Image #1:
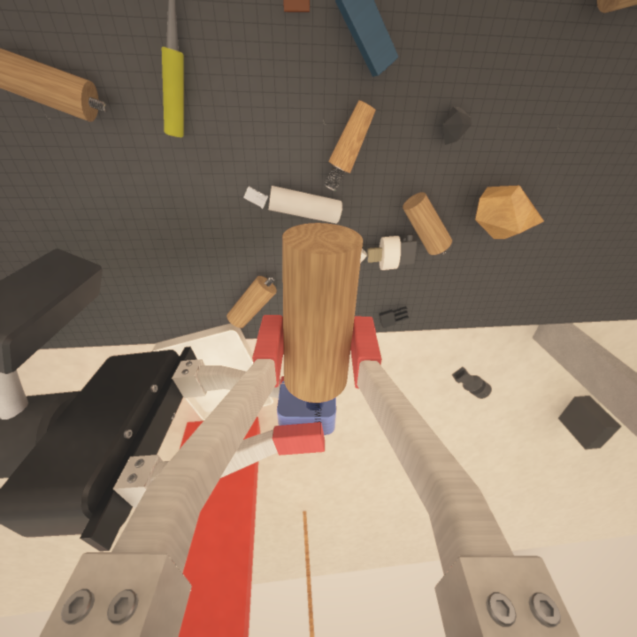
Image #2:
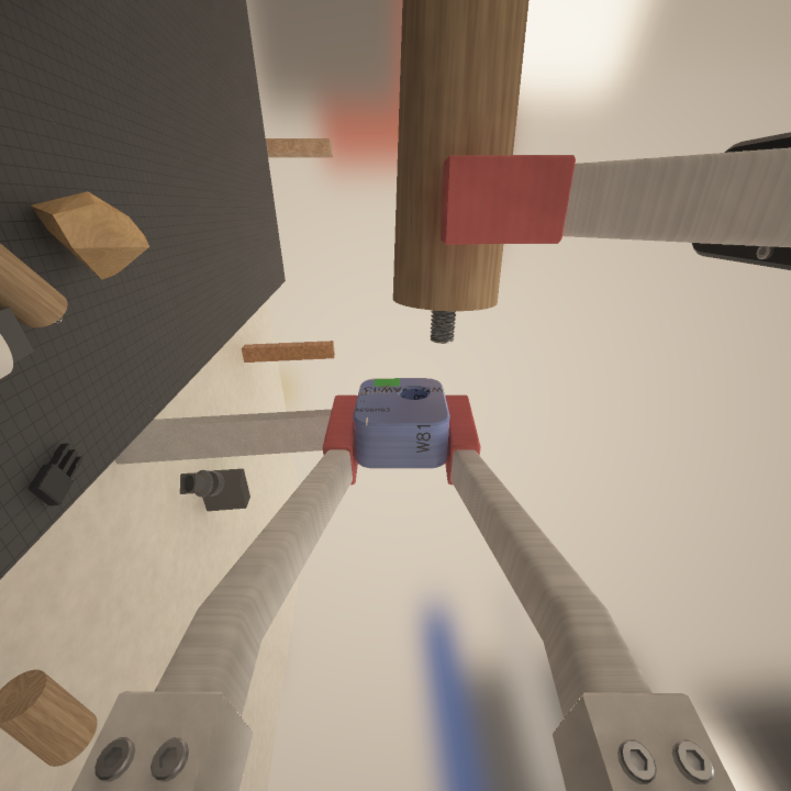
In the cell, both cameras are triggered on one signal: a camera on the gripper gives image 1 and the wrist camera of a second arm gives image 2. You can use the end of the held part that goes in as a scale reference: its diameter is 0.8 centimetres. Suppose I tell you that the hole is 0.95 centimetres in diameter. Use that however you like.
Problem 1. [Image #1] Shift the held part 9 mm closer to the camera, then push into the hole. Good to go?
No. That move goes the wrong way. Move the held part 9 mm farther from the camera. Then push it straight in.
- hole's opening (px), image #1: (314, 402)
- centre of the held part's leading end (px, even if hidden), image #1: (314, 393)
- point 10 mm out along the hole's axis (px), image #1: (314, 391)
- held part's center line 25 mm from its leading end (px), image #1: (316, 358)
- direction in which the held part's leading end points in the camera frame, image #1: [-0.04, 0.79, 0.61]
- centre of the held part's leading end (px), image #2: (441, 340)
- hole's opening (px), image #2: (413, 392)
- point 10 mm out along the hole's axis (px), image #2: (414, 364)
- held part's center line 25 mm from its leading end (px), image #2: (447, 256)
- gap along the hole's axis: 18 mm
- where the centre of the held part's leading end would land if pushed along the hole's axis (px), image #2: (439, 391)
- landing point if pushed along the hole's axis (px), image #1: (314, 415)
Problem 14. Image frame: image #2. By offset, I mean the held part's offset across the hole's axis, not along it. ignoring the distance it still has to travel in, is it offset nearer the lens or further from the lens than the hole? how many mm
further from the lens, 1 mm
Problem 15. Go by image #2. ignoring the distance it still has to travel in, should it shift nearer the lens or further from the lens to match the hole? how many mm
nearer the lens, 1 mm
